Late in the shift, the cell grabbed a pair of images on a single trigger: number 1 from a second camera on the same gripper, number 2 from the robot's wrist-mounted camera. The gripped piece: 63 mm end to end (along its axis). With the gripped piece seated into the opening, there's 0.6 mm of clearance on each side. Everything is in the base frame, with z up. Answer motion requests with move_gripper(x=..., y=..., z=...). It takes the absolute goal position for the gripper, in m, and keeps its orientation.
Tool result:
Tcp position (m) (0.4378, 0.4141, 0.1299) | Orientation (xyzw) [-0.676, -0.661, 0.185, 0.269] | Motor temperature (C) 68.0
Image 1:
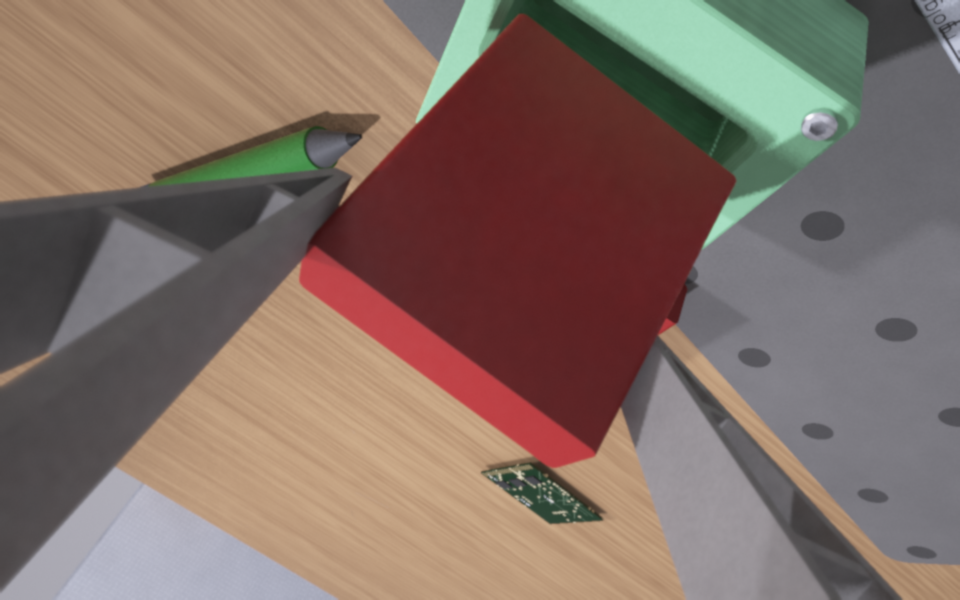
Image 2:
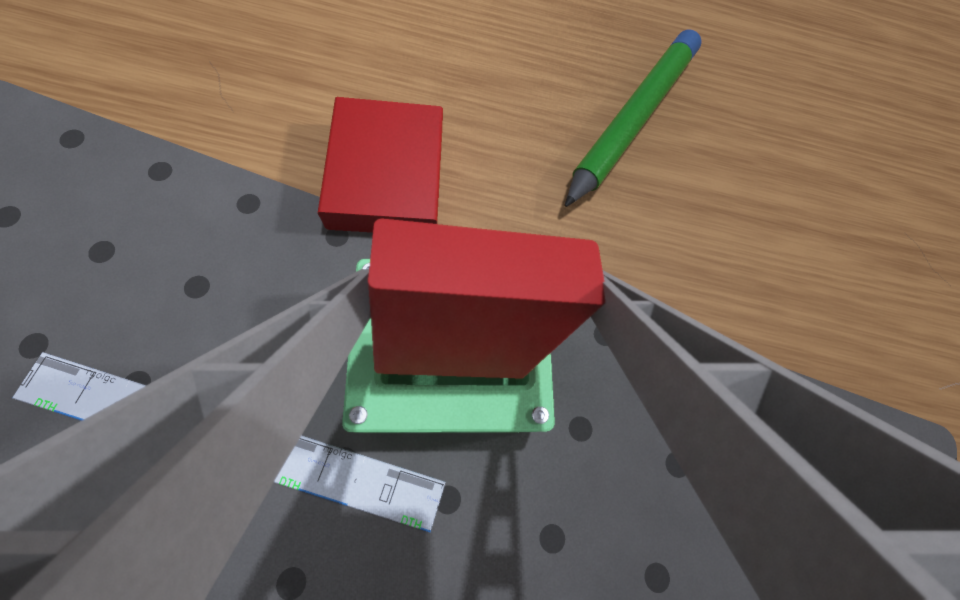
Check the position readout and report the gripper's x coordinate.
0.4378
